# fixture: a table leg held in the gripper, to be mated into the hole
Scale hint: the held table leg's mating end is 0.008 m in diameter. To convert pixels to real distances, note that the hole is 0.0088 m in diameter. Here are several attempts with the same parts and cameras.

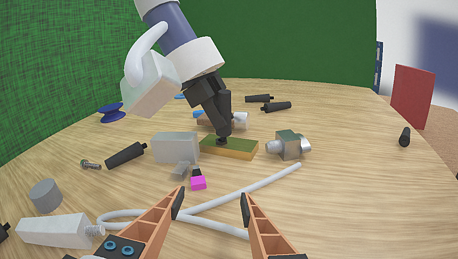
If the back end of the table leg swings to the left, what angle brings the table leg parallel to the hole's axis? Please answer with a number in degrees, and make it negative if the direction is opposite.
5
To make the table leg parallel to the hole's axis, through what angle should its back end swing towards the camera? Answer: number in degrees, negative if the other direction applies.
-8
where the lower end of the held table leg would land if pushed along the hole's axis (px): x=223, y=139

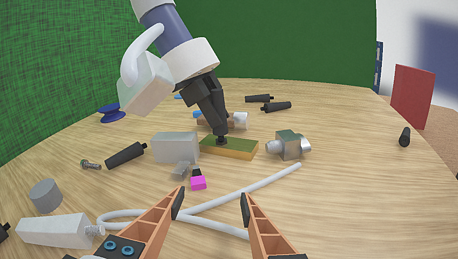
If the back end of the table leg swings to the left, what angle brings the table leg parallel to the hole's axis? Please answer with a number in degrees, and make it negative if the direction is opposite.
0
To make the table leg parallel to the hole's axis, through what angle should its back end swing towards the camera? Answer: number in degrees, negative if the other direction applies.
0
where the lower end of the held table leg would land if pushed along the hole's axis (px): x=221, y=139

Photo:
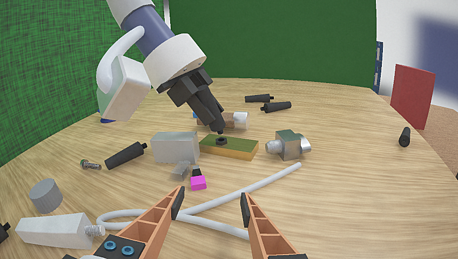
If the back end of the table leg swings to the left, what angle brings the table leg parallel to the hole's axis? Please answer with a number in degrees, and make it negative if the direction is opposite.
-15
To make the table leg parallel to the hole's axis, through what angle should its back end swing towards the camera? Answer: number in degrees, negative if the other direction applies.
-11
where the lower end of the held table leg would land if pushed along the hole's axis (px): x=221, y=139

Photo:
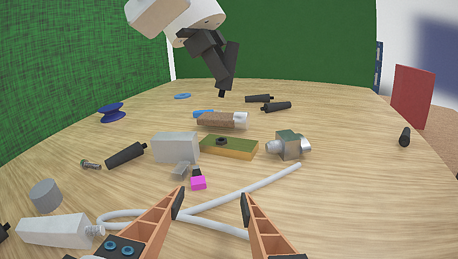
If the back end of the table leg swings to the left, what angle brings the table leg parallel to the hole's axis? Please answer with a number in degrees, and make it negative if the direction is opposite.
17
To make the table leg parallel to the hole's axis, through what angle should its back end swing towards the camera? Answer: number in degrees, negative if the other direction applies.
3
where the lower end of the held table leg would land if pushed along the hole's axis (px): x=224, y=139

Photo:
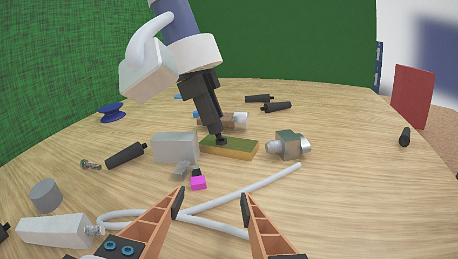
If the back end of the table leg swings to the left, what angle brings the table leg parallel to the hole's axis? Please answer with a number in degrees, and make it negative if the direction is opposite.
-15
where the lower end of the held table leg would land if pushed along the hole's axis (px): x=219, y=139

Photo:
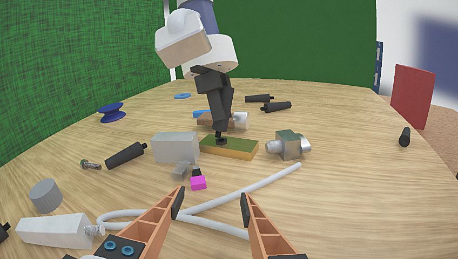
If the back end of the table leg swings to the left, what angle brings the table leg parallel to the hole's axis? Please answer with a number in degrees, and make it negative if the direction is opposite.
17
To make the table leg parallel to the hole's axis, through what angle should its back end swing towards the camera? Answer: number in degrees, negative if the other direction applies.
10
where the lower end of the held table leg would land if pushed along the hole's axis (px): x=217, y=139

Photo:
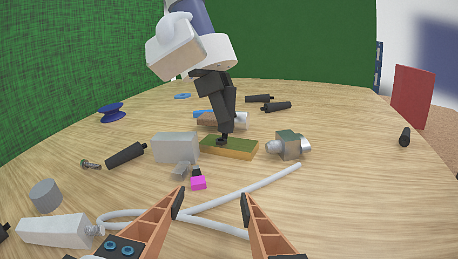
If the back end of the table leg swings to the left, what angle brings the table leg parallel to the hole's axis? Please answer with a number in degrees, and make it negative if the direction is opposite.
11
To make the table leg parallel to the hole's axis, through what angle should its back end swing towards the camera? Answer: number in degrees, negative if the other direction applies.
7
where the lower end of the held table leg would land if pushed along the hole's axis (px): x=224, y=141

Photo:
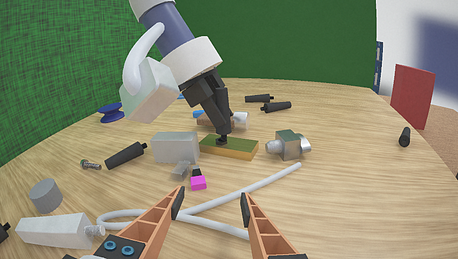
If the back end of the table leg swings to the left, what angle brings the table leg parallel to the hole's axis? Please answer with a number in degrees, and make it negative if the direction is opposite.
1
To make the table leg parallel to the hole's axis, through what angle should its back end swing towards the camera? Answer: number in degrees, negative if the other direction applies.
3
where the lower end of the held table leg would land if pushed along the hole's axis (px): x=224, y=140
